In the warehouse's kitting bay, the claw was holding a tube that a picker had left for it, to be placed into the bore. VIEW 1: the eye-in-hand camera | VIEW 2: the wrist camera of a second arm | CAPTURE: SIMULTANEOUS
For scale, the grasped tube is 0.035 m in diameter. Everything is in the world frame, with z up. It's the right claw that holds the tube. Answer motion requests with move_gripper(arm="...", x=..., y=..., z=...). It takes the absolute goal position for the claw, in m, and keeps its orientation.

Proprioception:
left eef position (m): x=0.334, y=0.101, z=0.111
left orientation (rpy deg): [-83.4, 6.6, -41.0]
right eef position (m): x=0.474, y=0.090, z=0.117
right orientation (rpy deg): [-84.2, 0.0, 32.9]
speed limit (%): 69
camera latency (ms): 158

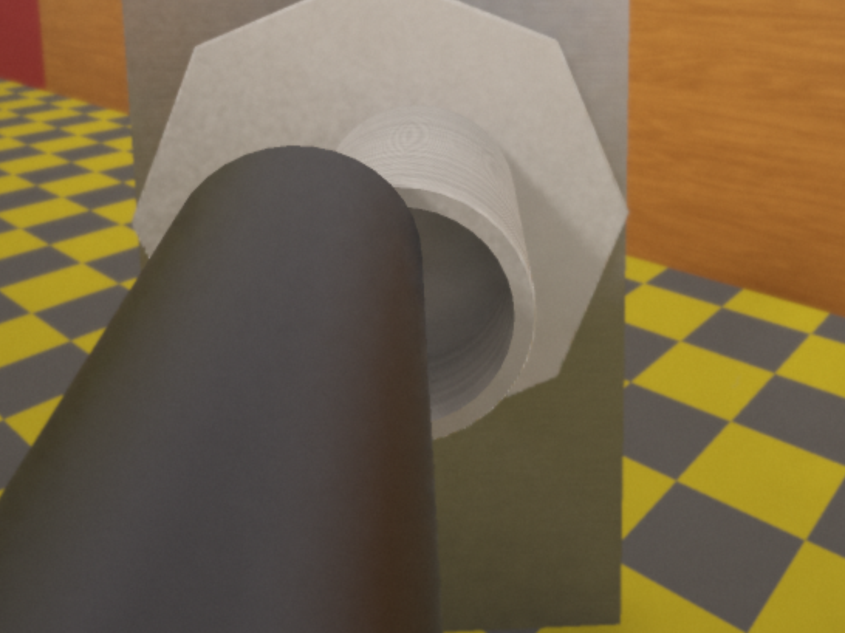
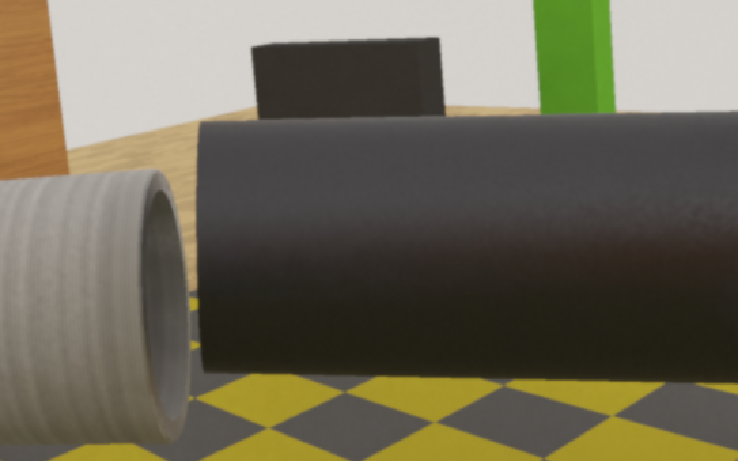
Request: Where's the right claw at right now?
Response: x=0.474, y=0.090, z=0.117
